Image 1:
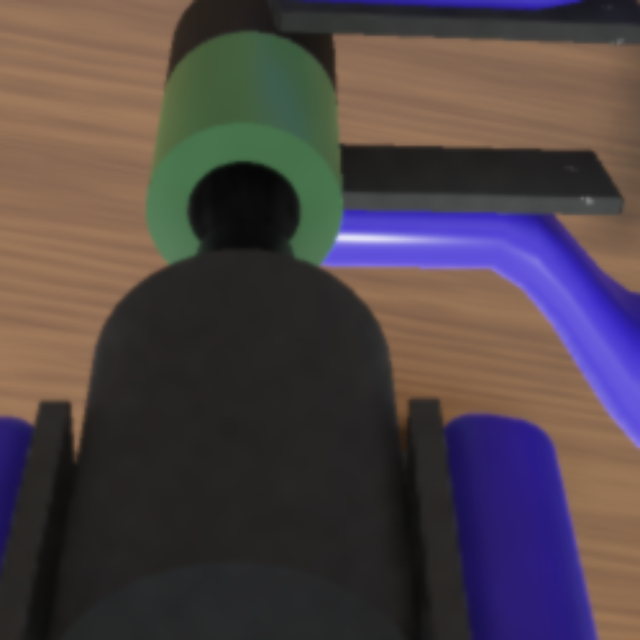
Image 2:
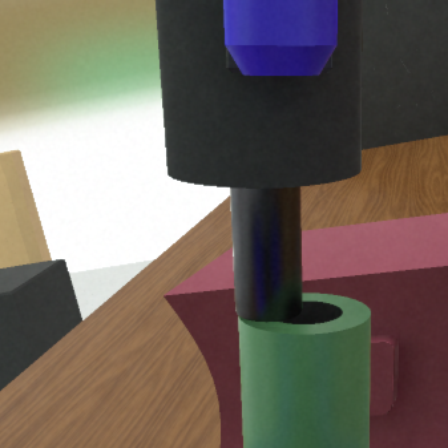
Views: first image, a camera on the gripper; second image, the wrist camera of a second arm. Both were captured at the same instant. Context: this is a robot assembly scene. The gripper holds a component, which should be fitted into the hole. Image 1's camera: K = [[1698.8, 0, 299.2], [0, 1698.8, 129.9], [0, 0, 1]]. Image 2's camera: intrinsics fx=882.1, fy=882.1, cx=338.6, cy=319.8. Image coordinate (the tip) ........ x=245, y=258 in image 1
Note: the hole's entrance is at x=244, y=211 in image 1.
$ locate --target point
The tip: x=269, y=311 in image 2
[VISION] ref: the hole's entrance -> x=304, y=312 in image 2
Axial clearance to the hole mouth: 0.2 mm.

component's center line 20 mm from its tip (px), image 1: x=240, y=460
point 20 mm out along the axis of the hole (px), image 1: x=233, y=404
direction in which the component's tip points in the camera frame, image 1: [-0.02, -0.45, 0.89]
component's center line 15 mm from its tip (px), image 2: x=264, y=144
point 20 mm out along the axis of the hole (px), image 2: x=301, y=85
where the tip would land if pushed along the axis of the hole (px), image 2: x=269, y=313
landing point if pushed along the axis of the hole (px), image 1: x=245, y=257
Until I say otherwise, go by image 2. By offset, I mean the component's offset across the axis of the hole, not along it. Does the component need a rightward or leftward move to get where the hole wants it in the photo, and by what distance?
Rightward, 3.2 mm
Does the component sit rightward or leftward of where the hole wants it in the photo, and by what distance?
Leftward, 3.2 mm
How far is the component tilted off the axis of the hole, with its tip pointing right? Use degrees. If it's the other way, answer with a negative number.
0
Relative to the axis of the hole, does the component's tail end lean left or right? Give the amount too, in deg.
0°
